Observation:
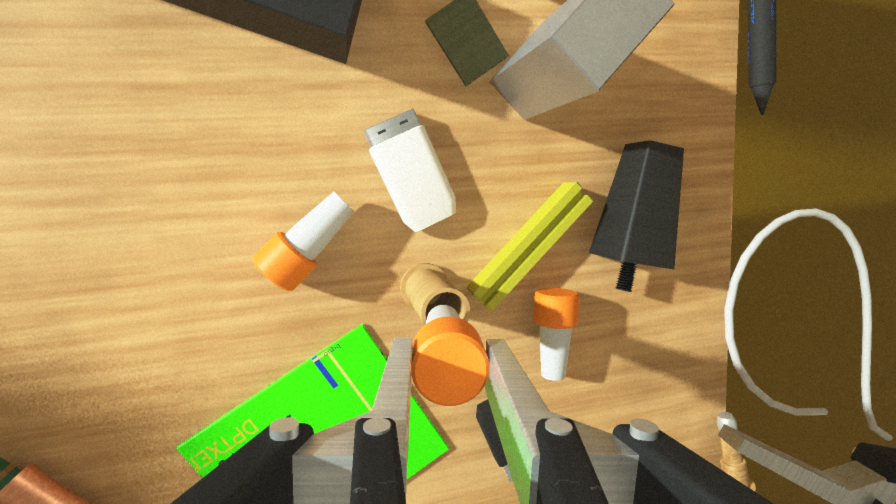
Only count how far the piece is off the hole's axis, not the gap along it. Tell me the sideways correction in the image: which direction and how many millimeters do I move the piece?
Right, 2 mm
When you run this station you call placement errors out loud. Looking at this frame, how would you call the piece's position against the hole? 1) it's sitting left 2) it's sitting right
1
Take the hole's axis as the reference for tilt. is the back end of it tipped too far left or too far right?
left
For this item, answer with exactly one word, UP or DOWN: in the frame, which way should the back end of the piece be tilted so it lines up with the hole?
UP
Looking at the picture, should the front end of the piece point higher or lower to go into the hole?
lower
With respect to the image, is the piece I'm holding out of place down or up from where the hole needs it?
down
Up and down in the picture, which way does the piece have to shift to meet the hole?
Up
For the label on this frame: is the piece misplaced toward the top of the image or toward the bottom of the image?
Bottom
